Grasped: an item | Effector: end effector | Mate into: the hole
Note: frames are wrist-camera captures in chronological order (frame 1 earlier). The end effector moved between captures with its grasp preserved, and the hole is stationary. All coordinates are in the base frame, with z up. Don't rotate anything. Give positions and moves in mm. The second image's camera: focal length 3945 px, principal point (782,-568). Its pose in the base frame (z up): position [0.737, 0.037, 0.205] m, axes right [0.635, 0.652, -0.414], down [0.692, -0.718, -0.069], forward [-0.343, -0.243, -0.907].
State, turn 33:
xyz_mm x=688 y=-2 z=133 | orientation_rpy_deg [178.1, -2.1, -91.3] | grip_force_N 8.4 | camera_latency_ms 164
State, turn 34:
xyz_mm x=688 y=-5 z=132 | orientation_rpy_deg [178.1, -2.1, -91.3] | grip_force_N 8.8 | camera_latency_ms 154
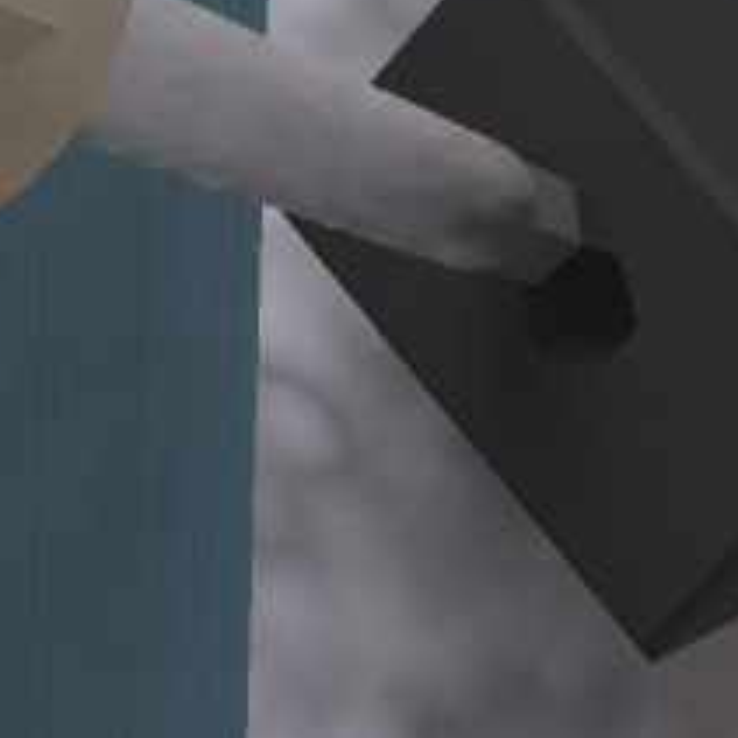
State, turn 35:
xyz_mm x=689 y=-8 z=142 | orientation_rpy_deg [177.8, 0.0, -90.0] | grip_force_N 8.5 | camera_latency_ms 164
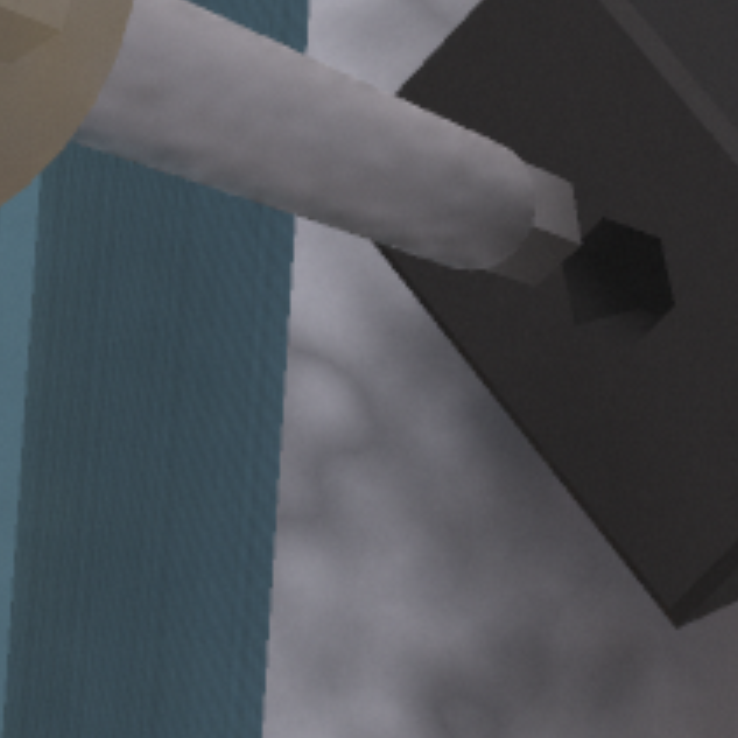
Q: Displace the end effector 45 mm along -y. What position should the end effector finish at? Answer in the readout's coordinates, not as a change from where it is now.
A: x=689 y=-53 z=142
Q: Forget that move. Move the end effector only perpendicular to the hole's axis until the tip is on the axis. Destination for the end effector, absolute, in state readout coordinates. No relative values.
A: x=692 y=-11 z=142
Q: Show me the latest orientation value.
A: [177.8, 0.0, -90.0]
